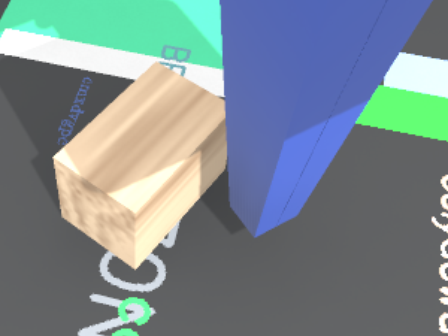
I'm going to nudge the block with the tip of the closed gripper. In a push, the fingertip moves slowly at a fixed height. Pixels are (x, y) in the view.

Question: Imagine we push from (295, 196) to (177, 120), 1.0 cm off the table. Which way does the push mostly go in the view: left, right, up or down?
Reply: left

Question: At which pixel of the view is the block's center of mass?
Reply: (146, 163)

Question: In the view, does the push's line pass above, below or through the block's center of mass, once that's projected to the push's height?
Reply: Above it

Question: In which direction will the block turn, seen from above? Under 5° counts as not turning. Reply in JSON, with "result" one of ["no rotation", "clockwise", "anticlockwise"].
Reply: {"result": "anticlockwise"}
